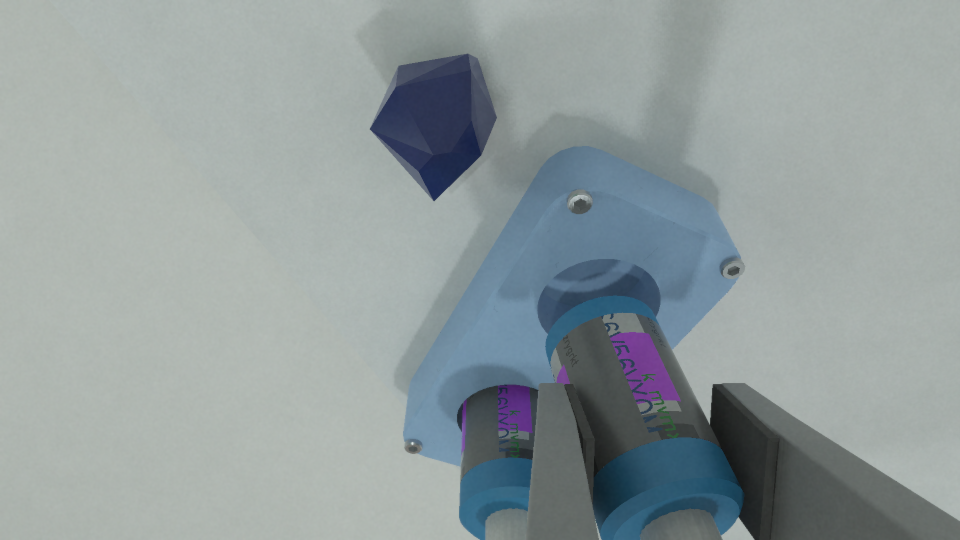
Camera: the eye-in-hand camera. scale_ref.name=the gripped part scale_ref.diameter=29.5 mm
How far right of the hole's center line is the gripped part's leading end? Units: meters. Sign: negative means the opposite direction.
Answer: -0.0013
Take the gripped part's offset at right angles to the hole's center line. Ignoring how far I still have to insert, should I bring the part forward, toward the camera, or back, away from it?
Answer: I should bring it forward.
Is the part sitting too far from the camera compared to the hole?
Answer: Yes
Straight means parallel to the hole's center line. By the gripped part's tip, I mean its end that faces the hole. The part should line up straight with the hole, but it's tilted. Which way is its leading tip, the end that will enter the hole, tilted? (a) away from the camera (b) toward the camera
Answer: b
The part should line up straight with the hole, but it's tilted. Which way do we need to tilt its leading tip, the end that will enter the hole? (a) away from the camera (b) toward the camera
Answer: a
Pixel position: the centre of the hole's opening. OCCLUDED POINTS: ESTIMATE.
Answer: [598, 307]
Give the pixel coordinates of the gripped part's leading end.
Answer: [598, 332]
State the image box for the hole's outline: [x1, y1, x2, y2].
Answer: [537, 258, 660, 350]
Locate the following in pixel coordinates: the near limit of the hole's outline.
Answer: [589, 260]
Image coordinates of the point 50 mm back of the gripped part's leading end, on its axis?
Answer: [669, 510]
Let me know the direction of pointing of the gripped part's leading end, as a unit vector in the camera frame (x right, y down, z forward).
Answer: [-0.15, -0.65, 0.75]
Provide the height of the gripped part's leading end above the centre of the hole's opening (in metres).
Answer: 0.0084 m
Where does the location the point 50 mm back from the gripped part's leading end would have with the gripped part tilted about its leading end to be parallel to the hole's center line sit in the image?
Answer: [634, 508]
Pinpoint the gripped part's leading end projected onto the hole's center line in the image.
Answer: [603, 328]
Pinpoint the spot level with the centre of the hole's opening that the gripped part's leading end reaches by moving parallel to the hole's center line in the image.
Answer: [594, 310]
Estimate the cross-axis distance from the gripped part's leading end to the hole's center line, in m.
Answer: 0.0015 m
